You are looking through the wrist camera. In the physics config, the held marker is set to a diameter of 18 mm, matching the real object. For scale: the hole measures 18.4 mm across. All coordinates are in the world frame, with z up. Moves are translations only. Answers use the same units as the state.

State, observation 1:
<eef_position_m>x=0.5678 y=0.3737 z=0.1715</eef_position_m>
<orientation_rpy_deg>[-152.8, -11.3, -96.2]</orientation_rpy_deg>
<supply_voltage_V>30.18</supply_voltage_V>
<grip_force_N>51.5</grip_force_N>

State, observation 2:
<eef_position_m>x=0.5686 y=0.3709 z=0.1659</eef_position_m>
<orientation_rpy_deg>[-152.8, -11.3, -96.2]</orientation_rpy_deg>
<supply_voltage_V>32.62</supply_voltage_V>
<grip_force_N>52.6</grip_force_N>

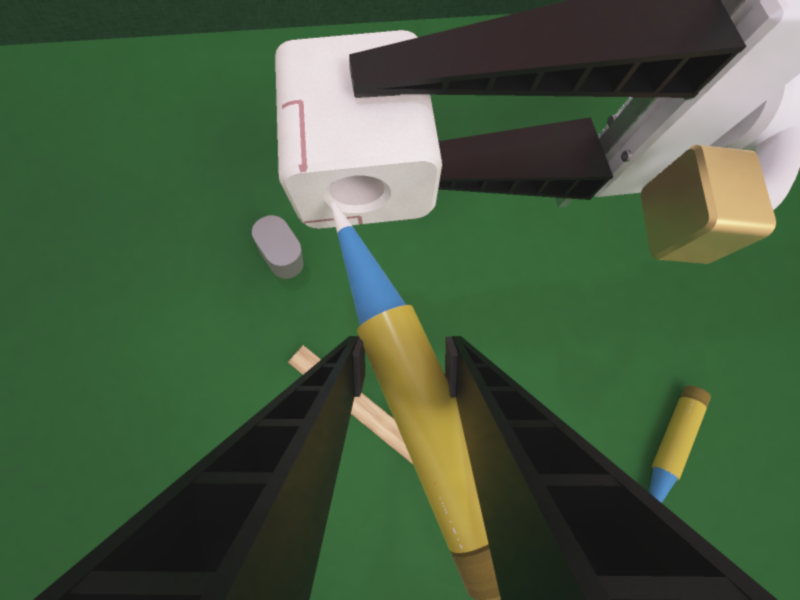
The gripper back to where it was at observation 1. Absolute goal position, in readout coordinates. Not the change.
x=0.5678 y=0.3737 z=0.1715
